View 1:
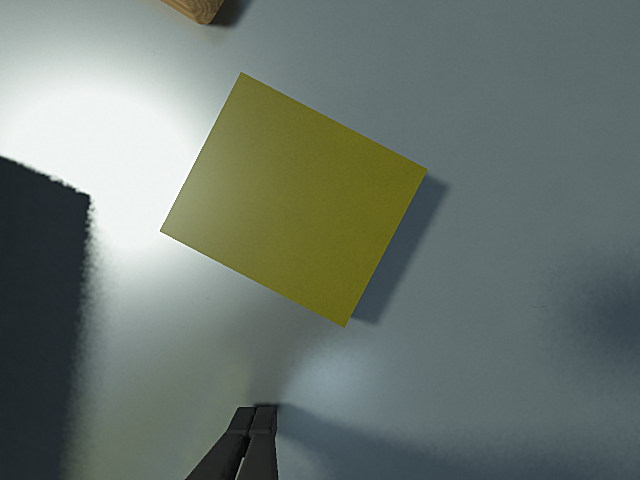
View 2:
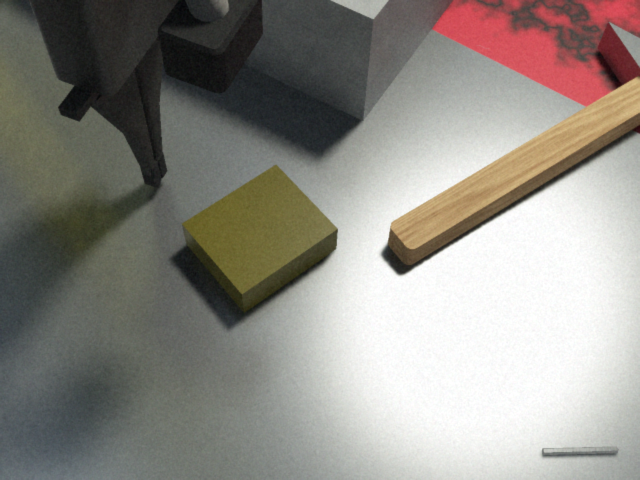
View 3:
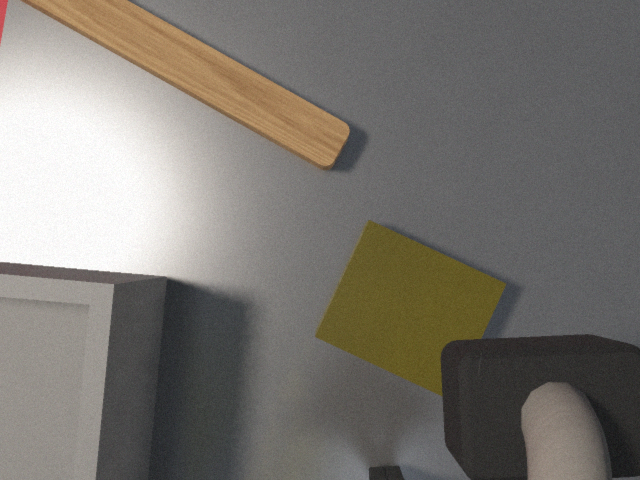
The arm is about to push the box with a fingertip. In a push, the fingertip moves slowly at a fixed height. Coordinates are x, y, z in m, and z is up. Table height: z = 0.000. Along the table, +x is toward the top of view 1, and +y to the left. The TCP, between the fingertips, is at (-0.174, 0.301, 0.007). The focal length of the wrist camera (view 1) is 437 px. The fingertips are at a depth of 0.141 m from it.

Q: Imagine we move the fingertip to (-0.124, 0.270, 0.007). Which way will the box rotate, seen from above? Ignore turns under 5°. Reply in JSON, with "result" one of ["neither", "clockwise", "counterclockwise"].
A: {"result": "counterclockwise"}

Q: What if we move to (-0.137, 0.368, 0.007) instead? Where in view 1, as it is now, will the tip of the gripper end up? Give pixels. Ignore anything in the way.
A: (49, 304)
